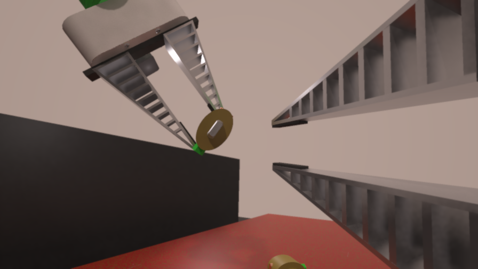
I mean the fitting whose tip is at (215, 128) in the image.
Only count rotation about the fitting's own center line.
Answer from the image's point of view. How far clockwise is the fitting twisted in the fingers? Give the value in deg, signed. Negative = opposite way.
-19
